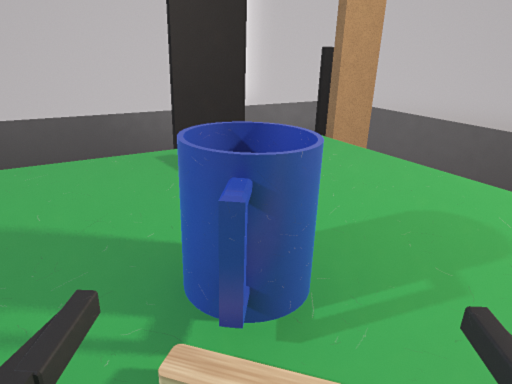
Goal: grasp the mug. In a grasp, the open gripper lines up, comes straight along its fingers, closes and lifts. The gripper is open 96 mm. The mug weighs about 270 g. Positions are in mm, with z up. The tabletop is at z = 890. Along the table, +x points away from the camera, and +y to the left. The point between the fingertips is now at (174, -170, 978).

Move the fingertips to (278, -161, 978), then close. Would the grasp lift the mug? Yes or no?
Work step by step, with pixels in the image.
Open fingertips: (159, 175) and (343, 182)
Their height above the table: 88 mm
Way in: clear.
The fingers overlap it by 34 mm from their tips.
Width at the pads: 12 mm
Once gripped, the pads press on it head-on.
Weight: about 270 g
Center of mass: (247, 227)
The pads can hold that.
Answer: Yes
